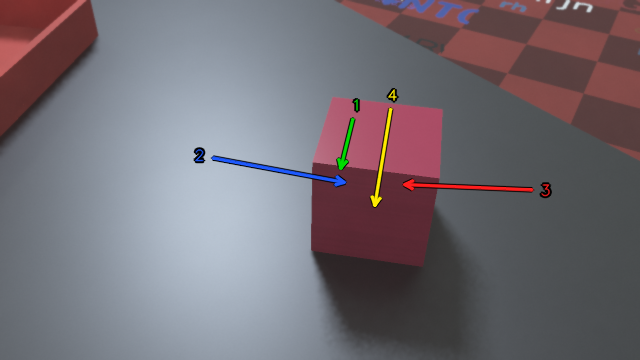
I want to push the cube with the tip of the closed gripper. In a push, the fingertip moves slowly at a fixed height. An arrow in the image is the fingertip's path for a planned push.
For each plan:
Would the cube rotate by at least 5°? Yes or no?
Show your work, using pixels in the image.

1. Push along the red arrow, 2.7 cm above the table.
Center of mass: (376, 179)
Path: (531, 189) to (404, 184)
Looking along the push, its line passes 1.2 cm left of the center of mass.
Pushing on the left turns it clockwise.
Answer: Yes
